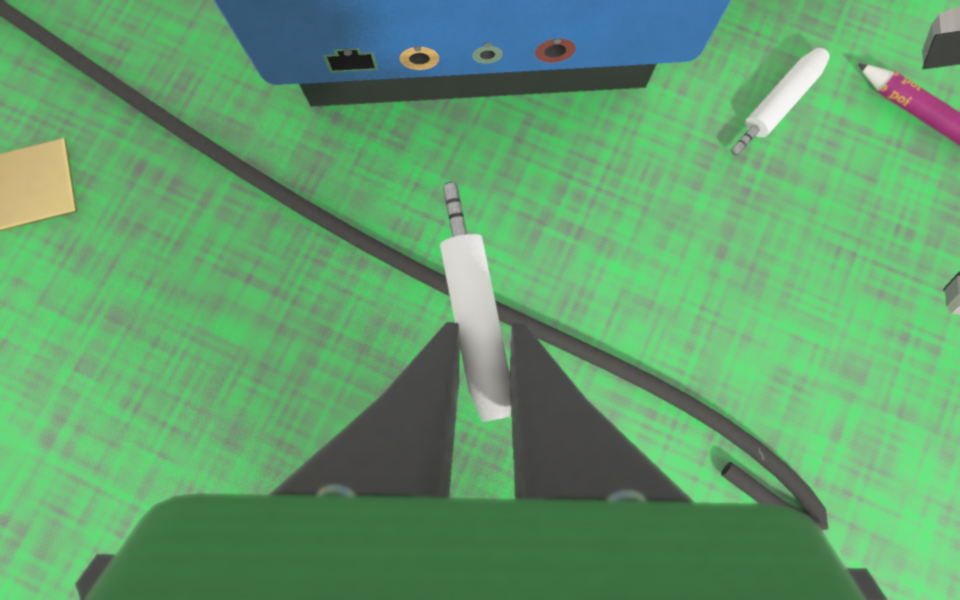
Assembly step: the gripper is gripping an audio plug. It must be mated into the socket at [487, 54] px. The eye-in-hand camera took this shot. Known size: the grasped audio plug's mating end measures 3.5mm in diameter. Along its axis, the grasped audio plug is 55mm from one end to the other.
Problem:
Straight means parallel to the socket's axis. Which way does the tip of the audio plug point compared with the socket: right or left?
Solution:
Left
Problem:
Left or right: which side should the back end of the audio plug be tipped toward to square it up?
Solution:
Left
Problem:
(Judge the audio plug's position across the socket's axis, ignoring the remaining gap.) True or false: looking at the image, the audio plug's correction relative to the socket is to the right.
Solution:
True
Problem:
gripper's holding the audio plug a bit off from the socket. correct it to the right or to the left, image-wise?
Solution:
to the right
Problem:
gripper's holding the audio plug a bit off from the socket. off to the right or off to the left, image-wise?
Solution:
to the left
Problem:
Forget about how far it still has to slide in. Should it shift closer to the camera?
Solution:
No
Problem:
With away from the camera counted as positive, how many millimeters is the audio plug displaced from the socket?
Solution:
-19.3 mm
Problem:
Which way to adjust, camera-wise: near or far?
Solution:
Far.
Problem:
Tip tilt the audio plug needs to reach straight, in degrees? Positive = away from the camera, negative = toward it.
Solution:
+3°
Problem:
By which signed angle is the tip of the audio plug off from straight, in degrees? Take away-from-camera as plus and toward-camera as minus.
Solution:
-3°
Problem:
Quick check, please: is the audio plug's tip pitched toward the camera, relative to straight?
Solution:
Yes
